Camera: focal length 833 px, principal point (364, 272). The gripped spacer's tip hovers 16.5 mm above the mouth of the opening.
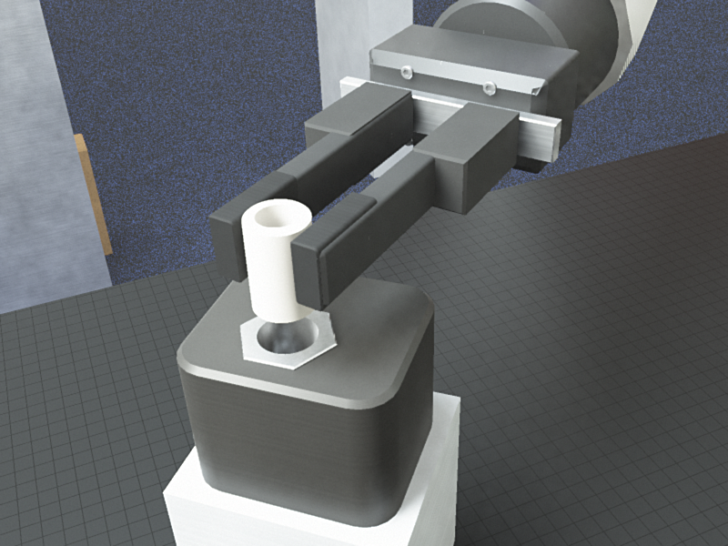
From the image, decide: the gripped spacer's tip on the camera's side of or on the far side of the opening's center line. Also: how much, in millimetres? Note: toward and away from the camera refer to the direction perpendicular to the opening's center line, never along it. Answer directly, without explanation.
Camera's side, 5 mm

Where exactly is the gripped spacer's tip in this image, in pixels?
(285, 302)

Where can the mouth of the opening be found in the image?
(287, 334)

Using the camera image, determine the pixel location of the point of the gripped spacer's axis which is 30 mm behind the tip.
(276, 218)

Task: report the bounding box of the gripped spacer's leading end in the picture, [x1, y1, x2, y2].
[252, 283, 317, 322]

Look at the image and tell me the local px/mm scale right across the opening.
3.1

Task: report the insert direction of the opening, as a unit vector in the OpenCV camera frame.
[0.04, 0.82, 0.57]

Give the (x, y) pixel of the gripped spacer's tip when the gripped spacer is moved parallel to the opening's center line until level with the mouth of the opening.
(289, 344)
